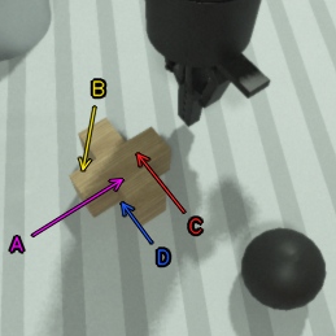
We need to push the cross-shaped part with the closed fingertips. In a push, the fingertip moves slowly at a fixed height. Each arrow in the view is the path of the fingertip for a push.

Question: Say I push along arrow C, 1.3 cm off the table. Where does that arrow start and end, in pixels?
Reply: From [184, 211] to [137, 154]

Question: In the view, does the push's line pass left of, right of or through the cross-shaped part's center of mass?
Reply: Right of it

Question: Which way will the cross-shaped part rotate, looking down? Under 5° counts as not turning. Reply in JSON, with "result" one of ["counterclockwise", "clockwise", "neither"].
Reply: {"result": "counterclockwise"}
